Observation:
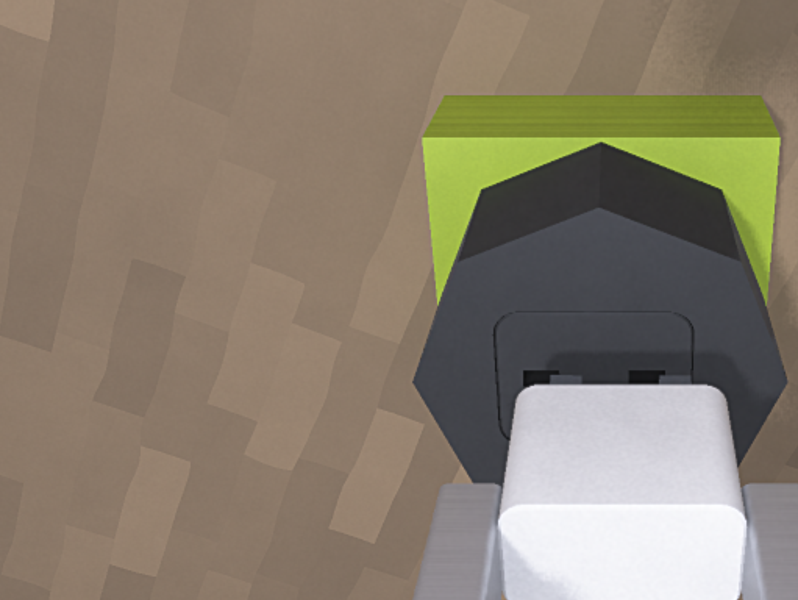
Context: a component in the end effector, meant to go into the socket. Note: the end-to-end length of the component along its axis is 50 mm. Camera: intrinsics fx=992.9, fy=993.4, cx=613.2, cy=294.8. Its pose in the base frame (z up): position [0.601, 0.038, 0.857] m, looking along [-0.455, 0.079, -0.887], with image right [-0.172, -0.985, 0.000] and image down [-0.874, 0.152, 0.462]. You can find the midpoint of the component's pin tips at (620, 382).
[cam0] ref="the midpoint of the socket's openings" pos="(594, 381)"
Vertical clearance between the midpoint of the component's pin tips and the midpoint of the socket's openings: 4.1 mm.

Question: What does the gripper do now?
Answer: Tilt the component's tail end 2 degrees to the near side, pivoting on its tip. Shift the component 5.4 mm left and 2.4 mm to the far side. Then slide it straight in.
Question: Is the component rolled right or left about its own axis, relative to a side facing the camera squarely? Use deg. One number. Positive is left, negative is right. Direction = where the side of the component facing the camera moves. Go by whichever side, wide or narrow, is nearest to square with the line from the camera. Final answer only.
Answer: -1
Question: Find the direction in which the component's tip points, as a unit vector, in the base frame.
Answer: [0.04, -0.01, -1.00]
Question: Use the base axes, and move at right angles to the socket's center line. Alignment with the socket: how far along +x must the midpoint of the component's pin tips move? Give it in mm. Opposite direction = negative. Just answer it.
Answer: -1.4
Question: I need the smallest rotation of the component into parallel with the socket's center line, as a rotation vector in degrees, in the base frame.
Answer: [0, 2, 0]
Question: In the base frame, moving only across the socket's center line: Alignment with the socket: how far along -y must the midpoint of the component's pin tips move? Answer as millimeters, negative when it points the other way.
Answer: -5.8
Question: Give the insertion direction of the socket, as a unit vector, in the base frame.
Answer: [0.00, 0.00, -1.00]
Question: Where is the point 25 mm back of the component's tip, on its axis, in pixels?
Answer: (621, 461)
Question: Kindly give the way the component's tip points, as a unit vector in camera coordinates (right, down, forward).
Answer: [0.00, -0.50, 0.87]
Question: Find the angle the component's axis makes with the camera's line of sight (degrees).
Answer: 35
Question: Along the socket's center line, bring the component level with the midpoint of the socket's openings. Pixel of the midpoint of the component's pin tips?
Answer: (620, 371)
